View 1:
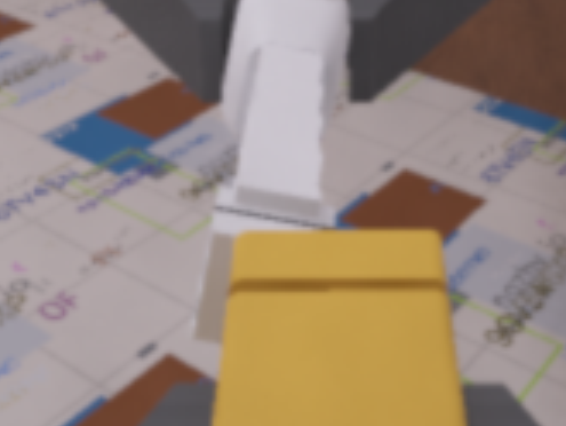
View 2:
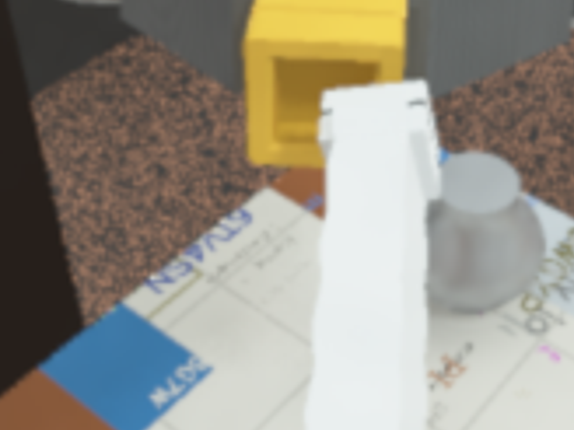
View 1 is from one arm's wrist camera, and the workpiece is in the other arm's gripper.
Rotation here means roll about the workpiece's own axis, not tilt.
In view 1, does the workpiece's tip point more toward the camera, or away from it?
Toward
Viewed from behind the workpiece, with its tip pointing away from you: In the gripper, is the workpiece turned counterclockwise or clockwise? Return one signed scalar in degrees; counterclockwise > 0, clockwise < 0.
12
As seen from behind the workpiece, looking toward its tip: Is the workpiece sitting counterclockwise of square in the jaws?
Yes
